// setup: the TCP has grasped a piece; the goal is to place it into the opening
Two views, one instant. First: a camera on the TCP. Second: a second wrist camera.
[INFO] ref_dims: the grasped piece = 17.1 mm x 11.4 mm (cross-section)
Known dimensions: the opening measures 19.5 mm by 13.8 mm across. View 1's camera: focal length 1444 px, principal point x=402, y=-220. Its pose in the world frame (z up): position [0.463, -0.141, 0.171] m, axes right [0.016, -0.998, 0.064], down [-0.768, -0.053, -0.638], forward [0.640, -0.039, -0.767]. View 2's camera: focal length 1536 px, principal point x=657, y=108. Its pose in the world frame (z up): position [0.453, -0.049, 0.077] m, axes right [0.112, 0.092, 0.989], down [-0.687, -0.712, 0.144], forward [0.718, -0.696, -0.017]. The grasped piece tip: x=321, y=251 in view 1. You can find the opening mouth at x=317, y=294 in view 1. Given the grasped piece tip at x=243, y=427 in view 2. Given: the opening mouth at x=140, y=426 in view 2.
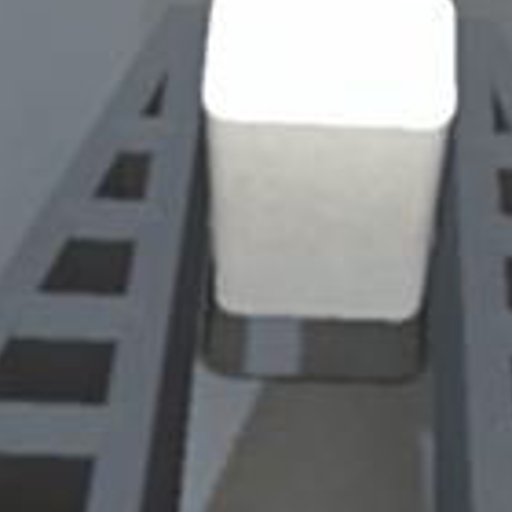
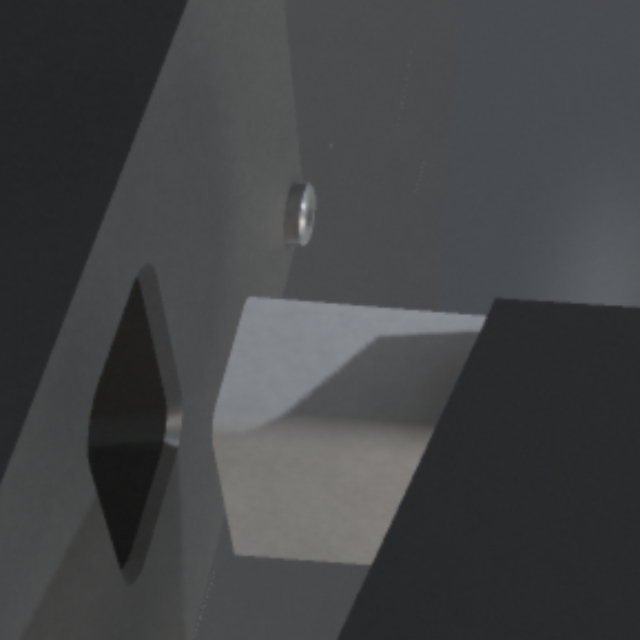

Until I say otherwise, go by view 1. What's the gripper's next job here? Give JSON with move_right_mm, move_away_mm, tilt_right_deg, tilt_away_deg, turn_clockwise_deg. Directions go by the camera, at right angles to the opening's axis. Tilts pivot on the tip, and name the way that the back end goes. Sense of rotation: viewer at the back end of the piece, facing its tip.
{"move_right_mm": -0.2, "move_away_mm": -0.6, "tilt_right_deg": 0, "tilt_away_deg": 0, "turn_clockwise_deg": 0}
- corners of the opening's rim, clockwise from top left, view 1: x=215, y=218, x=426, y=226, x=426, y=376, x=198, y=367
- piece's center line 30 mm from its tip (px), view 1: x=331, y=56
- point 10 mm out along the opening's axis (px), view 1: x=319, y=241
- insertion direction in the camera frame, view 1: [-0.06, 0.70, 0.71]
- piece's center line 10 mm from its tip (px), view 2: x=387, y=439
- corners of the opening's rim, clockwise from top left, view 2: x=147, y=257, x=182, y=422, x=133, y=588, x=86, y=430
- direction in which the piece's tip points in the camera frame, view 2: [-1.00, -0.09, -0.04]
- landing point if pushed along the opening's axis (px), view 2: x=142, y=419
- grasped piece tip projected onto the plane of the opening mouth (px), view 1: x=319, y=287
